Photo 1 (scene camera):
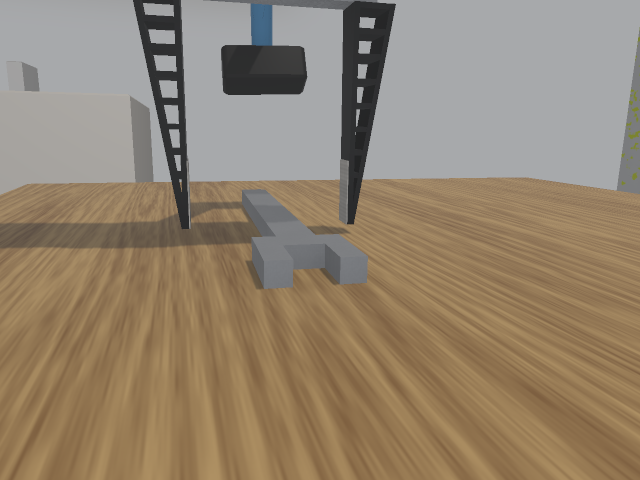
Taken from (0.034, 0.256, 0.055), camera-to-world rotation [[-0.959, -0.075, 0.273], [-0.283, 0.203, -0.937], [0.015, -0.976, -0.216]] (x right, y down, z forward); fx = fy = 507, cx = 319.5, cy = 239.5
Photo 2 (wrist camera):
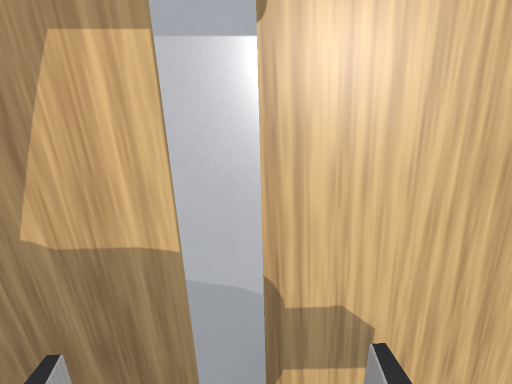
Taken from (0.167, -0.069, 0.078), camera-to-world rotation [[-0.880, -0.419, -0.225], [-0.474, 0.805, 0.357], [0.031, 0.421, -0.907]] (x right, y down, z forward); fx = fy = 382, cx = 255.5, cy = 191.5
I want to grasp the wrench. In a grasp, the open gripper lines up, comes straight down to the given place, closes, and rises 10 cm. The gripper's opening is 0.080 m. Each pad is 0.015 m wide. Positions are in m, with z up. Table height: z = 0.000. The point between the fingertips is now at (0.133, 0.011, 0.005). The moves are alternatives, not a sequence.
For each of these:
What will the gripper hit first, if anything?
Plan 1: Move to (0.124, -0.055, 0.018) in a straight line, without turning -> Nothing
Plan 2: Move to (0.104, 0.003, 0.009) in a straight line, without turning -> Nothing
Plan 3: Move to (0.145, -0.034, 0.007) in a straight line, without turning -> Nothing
